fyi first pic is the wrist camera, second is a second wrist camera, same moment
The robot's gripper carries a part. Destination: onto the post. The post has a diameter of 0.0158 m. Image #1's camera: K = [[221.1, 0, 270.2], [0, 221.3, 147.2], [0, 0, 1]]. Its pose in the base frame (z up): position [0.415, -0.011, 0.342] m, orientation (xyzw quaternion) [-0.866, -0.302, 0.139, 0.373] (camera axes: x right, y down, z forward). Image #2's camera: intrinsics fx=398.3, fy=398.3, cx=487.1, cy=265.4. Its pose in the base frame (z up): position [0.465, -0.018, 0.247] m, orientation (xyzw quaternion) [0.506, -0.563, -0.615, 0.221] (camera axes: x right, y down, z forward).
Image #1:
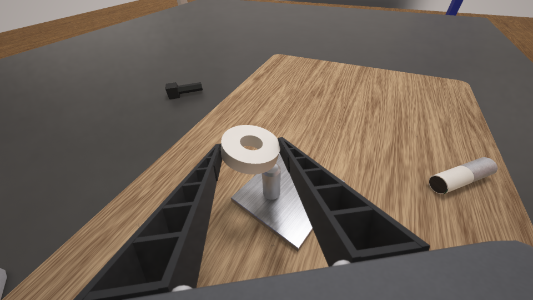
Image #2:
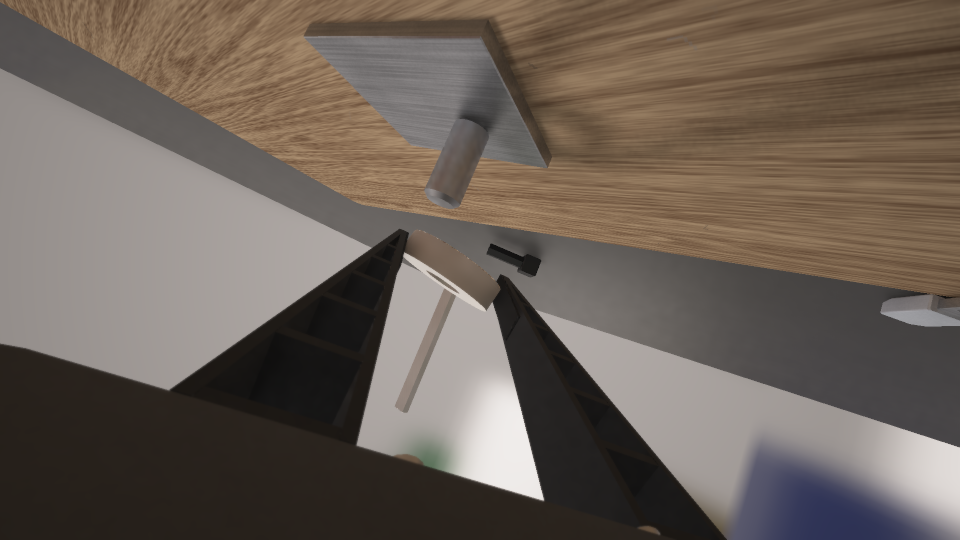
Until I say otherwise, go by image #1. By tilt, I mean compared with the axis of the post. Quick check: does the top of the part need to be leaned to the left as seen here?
Yes.

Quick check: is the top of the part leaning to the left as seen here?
No.

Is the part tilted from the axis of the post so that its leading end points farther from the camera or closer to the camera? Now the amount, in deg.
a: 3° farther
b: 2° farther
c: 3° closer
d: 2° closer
d

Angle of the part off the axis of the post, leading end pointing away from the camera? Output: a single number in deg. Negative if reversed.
-2

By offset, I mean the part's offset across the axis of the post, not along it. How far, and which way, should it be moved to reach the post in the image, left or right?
16 mm right

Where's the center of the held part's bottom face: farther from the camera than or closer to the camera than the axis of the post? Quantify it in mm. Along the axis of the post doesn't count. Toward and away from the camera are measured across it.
Closer, 1 mm

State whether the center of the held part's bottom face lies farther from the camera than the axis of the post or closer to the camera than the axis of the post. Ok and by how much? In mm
Closer, 1 mm

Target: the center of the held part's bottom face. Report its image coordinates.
(249, 153)

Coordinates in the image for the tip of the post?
(271, 167)

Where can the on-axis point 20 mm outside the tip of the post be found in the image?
(270, 150)

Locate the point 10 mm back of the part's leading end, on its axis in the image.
(251, 143)

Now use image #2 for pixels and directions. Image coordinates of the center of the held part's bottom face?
(457, 260)

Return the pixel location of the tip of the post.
(440, 202)

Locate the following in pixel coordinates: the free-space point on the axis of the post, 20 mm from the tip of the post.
(420, 247)

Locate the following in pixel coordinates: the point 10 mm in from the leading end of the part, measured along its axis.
(443, 280)

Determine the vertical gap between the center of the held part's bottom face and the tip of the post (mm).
19 mm

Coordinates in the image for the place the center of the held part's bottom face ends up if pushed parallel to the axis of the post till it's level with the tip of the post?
(475, 219)

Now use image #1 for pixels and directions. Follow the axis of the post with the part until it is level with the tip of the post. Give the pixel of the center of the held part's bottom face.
(251, 170)
